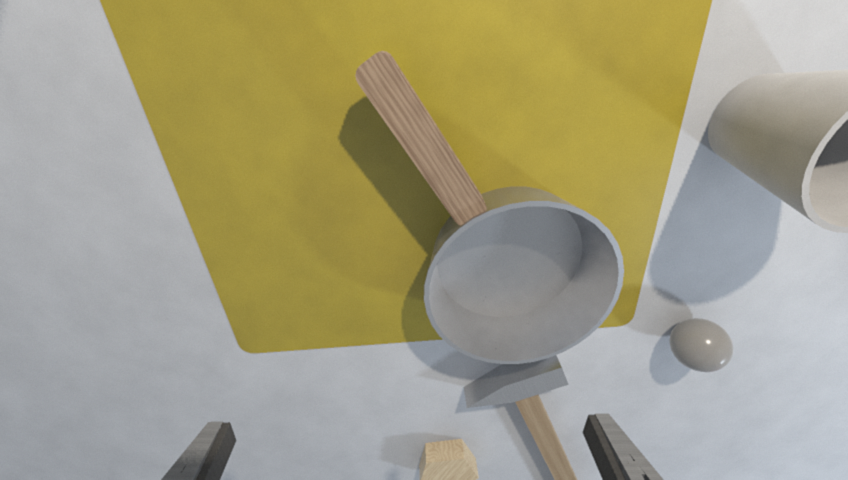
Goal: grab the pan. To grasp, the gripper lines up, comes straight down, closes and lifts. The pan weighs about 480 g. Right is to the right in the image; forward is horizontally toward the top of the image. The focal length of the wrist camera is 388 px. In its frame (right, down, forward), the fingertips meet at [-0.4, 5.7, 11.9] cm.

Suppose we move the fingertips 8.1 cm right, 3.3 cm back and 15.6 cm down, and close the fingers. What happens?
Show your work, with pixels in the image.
Open fingertips: [450, 254] and [600, 253]
Their height above the table: 3.3 cm
Way in: a finger hits the pan at [617, 258].
Answer: A finger hits the pan on the way in.

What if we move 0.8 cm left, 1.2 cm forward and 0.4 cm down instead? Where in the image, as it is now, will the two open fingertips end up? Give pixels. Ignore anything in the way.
[201, 391] and [559, 384]
